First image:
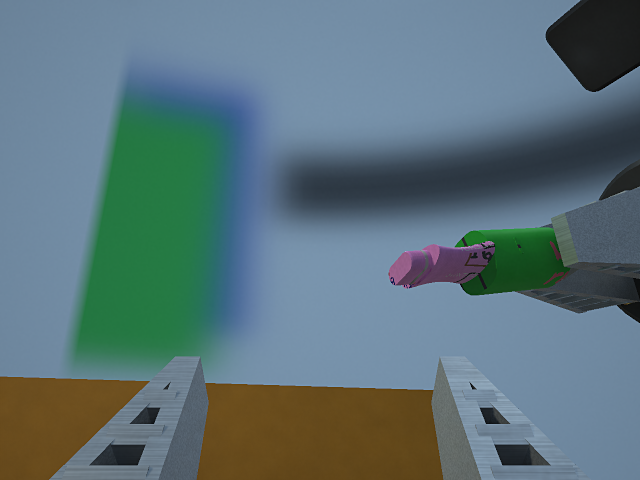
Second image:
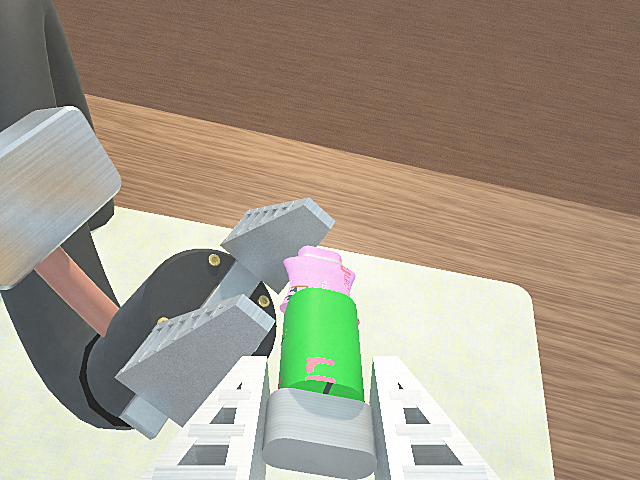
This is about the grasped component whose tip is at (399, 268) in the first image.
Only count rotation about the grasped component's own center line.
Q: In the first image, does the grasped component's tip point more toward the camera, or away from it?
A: Toward
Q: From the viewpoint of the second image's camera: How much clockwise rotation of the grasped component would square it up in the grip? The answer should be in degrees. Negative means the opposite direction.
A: -15.8
